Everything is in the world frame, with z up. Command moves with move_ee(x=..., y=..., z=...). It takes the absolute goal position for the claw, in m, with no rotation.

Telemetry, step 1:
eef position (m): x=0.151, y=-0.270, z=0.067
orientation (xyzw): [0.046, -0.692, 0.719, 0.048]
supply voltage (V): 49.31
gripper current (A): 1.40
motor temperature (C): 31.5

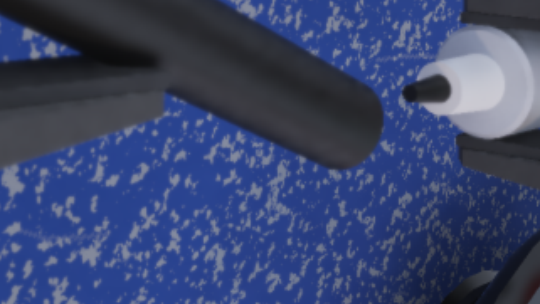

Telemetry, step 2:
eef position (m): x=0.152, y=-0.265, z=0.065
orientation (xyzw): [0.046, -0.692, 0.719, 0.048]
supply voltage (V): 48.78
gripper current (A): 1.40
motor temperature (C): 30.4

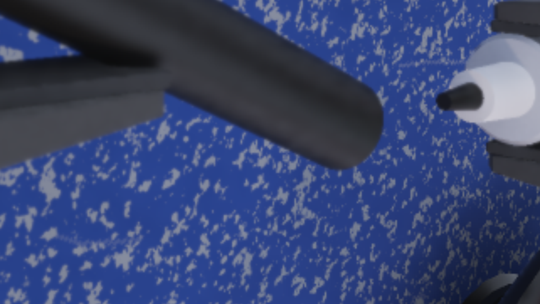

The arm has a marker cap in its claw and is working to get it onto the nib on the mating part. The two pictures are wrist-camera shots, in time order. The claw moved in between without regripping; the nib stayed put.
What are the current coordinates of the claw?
x=0.152, y=-0.265, z=0.065
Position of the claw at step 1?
x=0.151, y=-0.270, z=0.067
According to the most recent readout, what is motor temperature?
30.4 C
